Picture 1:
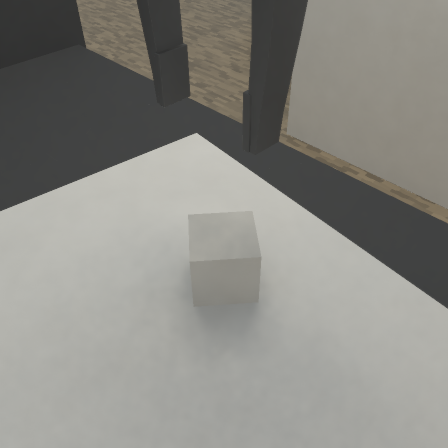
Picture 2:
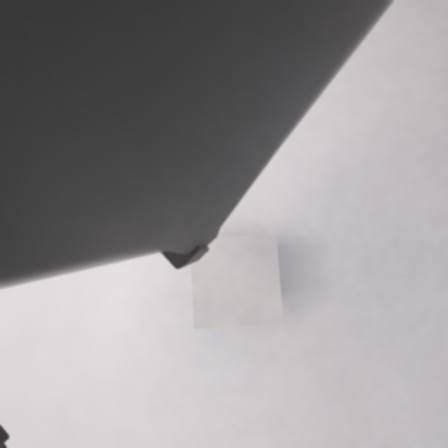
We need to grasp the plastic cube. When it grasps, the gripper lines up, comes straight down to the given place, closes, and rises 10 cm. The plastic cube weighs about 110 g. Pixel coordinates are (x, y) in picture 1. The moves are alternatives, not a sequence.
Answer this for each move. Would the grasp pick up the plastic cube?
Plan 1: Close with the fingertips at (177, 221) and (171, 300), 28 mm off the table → No.
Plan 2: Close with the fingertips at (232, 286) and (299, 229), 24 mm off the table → No.
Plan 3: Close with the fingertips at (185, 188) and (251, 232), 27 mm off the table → No.
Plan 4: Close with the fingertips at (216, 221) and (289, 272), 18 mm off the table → No.
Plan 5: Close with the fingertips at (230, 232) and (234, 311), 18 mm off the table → Yes.
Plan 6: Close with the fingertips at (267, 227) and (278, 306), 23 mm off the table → No.
